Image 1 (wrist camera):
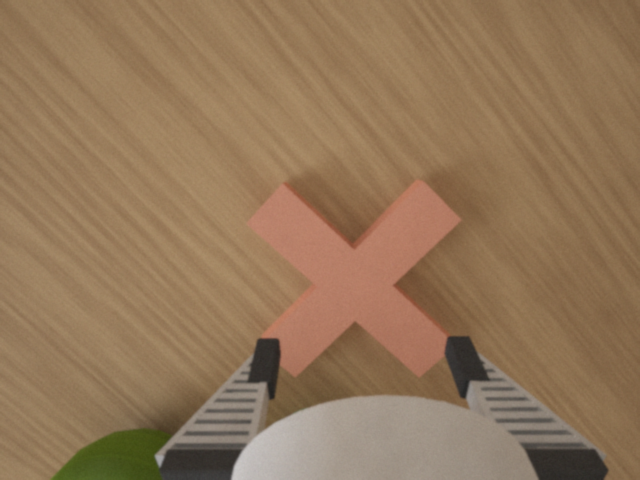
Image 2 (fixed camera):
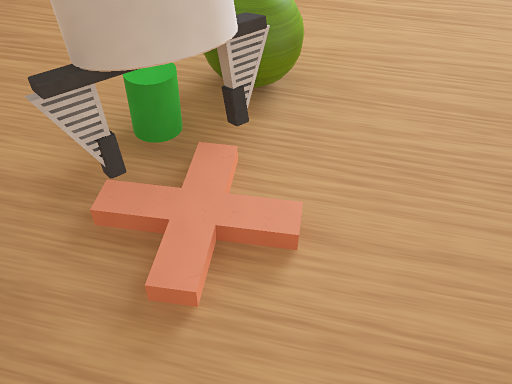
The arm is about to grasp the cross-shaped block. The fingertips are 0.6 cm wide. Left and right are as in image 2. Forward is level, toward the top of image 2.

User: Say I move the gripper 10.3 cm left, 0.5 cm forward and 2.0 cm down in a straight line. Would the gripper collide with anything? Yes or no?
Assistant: No
